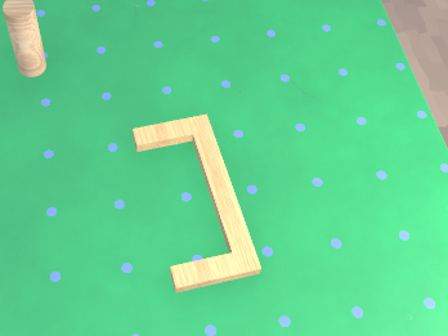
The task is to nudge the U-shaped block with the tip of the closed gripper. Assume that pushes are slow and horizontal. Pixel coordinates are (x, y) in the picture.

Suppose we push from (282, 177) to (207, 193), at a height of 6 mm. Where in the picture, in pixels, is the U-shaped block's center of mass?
(205, 194)

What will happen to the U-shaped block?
It slides along with almost no turn.
